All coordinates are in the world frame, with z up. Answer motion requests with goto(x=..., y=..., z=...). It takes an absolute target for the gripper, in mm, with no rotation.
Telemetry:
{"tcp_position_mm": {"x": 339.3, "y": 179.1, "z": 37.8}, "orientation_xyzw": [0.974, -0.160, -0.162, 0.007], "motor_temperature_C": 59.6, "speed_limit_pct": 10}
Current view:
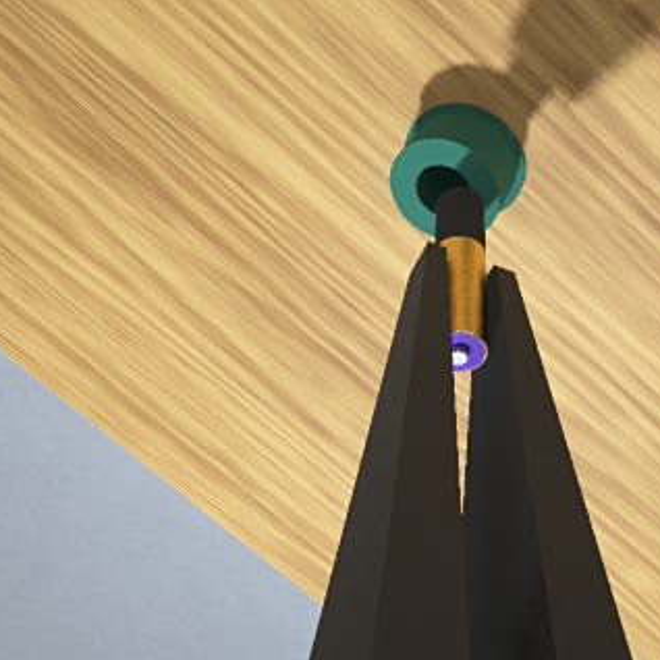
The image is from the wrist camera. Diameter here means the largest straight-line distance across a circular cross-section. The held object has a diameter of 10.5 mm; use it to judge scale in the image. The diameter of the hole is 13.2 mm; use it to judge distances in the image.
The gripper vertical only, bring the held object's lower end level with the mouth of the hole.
goto(x=339.3, y=179.1, z=36.1)
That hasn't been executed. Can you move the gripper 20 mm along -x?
goto(x=319.3, y=179.1, z=37.8)
